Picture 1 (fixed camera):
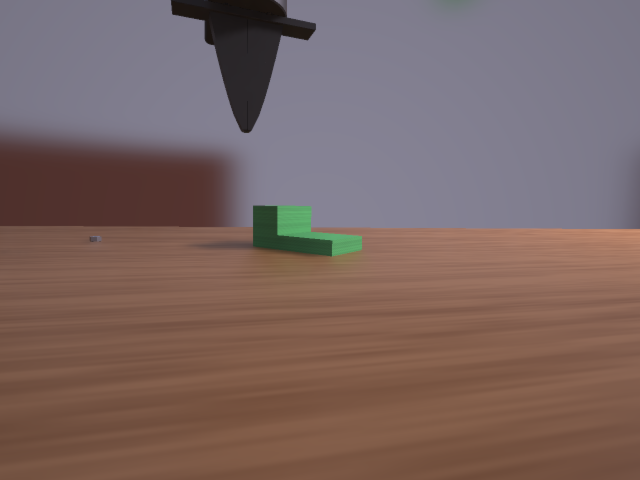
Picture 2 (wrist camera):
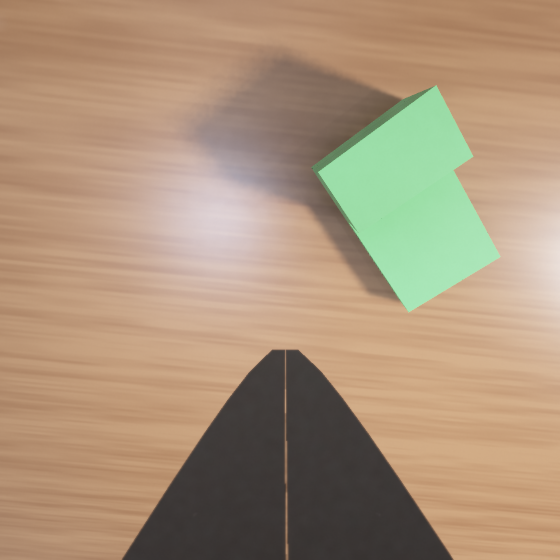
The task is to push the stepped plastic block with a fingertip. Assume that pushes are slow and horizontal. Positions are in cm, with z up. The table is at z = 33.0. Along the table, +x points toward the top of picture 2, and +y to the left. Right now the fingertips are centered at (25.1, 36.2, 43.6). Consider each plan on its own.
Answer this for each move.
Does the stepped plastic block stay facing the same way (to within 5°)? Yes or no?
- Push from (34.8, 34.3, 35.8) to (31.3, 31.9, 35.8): Yes
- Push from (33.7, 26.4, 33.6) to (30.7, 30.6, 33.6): No
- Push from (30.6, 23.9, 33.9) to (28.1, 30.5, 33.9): No
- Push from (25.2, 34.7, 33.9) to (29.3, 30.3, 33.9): Yes
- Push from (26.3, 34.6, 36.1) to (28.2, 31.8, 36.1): Yes
